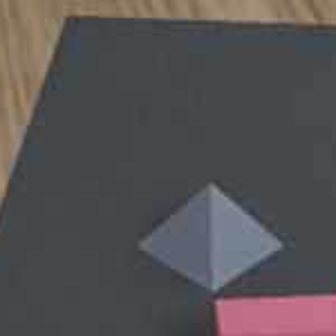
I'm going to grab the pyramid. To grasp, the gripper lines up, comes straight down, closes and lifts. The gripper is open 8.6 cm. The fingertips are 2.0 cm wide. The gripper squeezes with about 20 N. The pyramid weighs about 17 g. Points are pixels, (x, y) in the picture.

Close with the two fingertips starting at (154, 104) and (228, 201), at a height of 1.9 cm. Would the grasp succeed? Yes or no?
No
